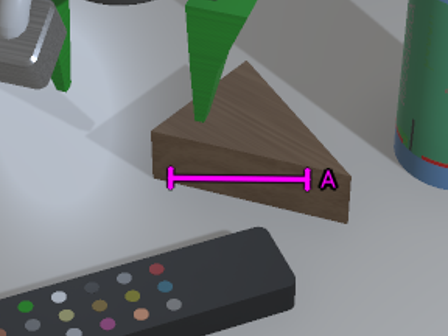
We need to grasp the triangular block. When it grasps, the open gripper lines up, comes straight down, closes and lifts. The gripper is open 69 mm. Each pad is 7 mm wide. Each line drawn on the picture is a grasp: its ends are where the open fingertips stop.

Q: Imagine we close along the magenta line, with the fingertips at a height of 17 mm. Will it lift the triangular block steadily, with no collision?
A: No
